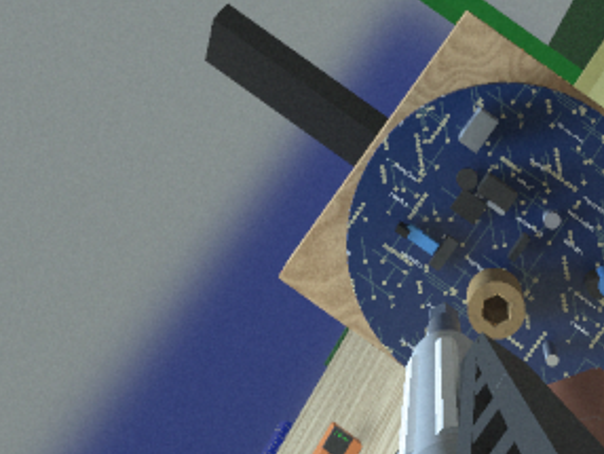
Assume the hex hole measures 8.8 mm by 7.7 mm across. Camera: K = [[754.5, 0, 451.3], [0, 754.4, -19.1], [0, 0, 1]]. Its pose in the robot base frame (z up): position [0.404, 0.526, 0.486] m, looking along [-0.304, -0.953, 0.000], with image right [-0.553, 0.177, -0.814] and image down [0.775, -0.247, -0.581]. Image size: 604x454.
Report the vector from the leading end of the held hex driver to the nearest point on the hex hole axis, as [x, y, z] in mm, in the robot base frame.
[-0.4, 0.1, -17.9]

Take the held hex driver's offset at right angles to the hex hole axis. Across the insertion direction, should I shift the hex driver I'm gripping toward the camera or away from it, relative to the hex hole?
I should shift it away from the camera.

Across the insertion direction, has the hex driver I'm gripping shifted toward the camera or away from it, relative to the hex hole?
It has shifted toward the camera.

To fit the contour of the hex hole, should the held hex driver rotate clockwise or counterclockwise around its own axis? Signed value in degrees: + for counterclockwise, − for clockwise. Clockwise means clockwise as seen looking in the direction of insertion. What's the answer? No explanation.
0.0

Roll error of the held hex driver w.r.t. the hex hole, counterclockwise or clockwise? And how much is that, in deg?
0.0 degrees

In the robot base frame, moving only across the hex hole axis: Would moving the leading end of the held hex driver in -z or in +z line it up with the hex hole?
-z

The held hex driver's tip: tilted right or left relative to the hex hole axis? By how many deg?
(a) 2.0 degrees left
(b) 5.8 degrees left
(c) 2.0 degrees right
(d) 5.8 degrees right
a

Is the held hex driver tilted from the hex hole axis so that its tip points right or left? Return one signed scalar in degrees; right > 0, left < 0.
-2.0

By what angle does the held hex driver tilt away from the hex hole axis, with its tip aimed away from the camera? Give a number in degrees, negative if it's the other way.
+8.3

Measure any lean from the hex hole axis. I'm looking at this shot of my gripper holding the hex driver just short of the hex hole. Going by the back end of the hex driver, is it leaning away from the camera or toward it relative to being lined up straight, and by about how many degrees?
Toward the camera, 8.3°

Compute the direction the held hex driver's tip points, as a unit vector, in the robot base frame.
[-0.17, -0.98, -0.06]

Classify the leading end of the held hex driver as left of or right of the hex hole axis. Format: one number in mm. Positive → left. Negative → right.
+14

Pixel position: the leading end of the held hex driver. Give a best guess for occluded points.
(443, 318)

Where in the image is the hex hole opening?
(496, 310)

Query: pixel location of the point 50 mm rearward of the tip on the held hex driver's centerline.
(447, 398)

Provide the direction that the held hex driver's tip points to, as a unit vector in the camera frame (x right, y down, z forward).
[-0.03, 0.15, 0.99]

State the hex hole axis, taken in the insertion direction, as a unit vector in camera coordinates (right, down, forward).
[0.00, 0.00, 1.00]

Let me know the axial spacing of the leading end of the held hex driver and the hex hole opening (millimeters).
27 mm

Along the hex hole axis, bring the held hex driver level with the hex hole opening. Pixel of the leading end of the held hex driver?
(444, 275)
